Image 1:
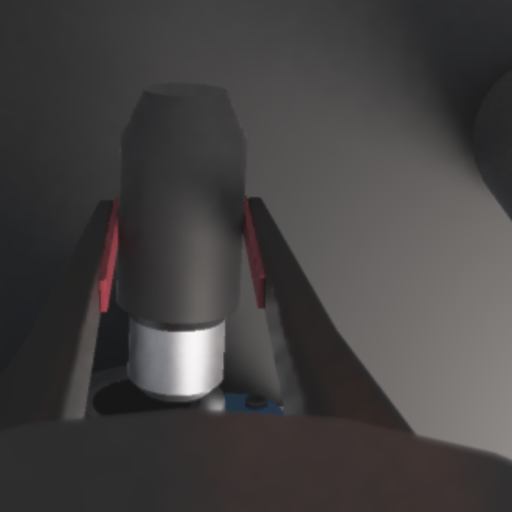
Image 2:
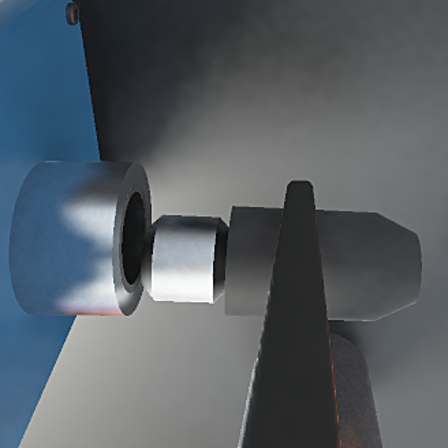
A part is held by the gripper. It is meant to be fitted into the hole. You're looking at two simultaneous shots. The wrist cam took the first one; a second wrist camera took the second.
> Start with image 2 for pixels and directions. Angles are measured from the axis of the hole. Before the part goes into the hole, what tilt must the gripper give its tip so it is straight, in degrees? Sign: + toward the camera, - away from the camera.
-3°
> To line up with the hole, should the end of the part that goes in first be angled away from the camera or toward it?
away
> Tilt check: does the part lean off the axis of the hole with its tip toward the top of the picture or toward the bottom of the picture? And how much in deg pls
2° up
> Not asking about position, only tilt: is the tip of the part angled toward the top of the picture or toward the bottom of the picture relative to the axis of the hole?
Up
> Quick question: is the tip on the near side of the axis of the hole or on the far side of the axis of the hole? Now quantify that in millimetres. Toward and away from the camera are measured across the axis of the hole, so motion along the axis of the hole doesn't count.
4 mm to the far side
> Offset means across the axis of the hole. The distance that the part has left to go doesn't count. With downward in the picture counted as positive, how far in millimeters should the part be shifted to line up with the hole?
-3 mm
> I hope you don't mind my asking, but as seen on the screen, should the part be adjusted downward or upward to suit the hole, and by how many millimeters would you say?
Upward, 3 mm
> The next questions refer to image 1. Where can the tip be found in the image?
(174, 387)
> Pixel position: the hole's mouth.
(142, 400)
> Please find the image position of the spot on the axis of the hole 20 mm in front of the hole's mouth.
(138, 275)
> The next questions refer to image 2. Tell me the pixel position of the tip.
(146, 256)
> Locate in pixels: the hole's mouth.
(134, 237)
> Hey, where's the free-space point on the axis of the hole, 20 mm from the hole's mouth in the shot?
(255, 239)
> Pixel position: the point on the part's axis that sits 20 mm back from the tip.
(264, 261)
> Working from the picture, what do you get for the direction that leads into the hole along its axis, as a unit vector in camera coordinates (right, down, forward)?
[-1.00, -0.02, -0.01]
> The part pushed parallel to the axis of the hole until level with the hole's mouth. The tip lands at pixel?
(139, 256)
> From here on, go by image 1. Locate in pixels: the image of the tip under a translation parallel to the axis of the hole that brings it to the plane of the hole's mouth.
(175, 395)
